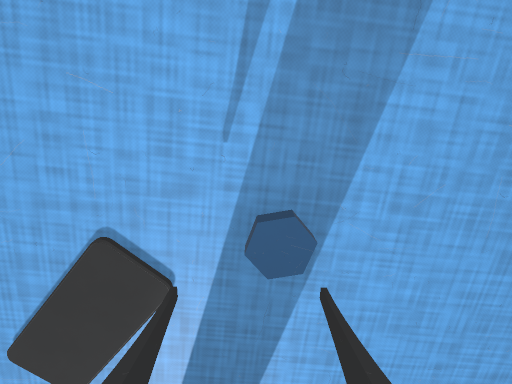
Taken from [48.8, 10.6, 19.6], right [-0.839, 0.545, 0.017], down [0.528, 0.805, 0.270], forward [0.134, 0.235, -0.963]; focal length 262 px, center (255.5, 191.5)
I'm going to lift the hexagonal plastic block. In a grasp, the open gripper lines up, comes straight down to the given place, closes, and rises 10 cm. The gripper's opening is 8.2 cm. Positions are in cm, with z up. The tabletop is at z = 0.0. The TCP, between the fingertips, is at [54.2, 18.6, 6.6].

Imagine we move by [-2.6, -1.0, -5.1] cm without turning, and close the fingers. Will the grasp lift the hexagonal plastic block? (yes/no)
no

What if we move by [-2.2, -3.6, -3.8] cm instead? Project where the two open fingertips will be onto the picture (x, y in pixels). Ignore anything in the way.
[186, 201] and [308, 202]

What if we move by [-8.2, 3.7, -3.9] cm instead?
[317, 239] and [431, 240]

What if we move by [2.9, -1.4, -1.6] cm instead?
[133, 281] and [263, 282]

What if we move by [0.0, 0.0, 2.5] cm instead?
[163, 324] and [333, 324]

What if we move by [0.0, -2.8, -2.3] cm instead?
[160, 236] and [289, 237]

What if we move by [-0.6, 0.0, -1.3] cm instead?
[191, 273] and [323, 274]
